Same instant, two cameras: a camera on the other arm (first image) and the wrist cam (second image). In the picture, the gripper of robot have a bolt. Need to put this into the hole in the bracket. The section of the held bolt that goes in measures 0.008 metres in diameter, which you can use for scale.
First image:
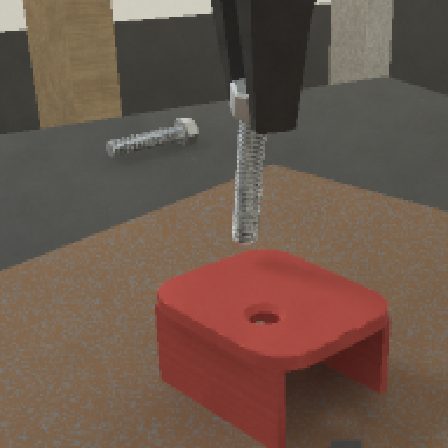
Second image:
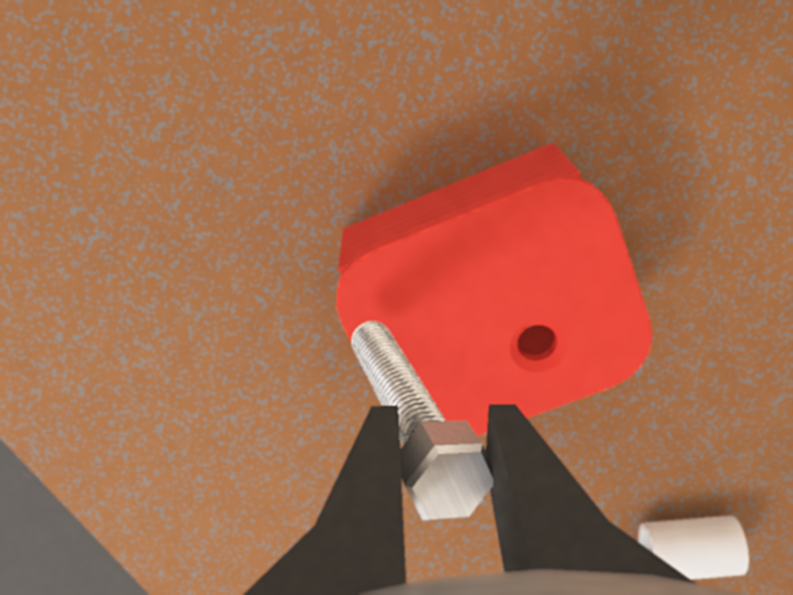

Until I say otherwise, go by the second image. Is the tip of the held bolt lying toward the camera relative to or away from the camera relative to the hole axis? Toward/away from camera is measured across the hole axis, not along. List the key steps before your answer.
The second image: tip at (370, 338), hole at (538, 346)
The first image: tip at (245, 237), hole at (264, 313)
Let g be the gap along the axis, d the offset away from the second image's camera, and s the offset to the right in the second image
s ≈ -33.1 mm
In the second image it looks -13.2 mm out along the axis: 0.48 g + 0.86 d + 0.17 s = -13.2
In the first image it looks 23.4 mm out along the axis: 0.88 g - 0.24 d - 0.41 s = 23.4
Solving: g = 7.6 mm, d = -13.1 mm
So: Toward

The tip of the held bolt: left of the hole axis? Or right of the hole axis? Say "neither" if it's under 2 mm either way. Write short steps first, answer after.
Tip at (370, 338), hole at (538, 346)
Gap along the axis ≈ 7.7 mm
Pushed straight in, it lands at (370, 321)
Its miss has a component of 159.9 px left
Scale that way ≈ 4.84 px/mm
Offset = 159.9 / 4.84 = 33.0 mm
So: Left

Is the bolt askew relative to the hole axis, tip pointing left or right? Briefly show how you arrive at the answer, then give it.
Tip at (370, 338)
50 mm back along its center line: (454, 485)
If it were straight, that would be at (367, 494)
The difference has a component of 85.6 px right
At about 7.03 px/mm, that's 85.6 / 7.03 = 12.2 mm
Its rear end leans asin(12.2 / 50) = 14° that way, so its tip points left
So: Left
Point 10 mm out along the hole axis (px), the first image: (263, 280)
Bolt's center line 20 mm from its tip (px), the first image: (249, 181)
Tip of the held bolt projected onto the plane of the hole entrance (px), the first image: (245, 260)
